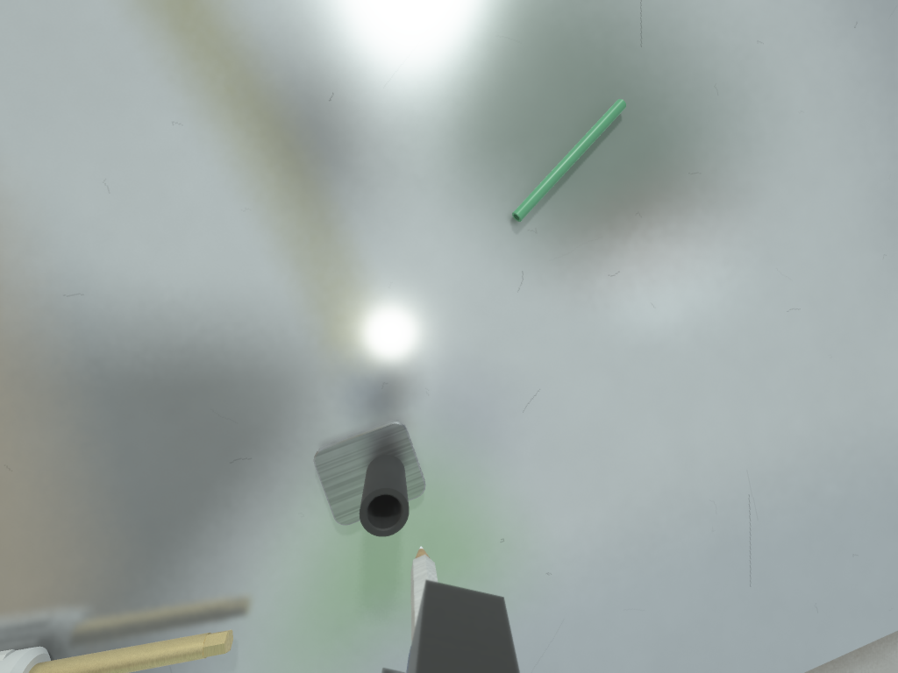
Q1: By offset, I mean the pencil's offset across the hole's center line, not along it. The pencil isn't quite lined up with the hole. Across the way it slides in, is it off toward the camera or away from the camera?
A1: away
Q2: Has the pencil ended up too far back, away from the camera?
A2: Yes
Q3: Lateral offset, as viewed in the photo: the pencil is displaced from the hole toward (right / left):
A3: Right
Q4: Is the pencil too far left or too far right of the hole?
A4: right
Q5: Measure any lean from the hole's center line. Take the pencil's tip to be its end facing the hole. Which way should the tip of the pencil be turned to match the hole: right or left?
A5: Left
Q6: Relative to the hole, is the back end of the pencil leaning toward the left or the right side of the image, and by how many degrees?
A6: Toward the left side, 2 degrees
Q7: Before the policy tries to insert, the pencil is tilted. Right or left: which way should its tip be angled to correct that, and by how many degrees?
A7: Left, 2 degrees
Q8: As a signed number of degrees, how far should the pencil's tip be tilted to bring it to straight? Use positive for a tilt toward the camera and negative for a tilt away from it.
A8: +10°
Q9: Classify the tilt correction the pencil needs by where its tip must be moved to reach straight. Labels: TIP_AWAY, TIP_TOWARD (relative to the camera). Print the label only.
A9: TIP_TOWARD
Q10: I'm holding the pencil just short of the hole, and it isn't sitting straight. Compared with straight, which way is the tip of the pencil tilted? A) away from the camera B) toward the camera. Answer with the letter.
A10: A
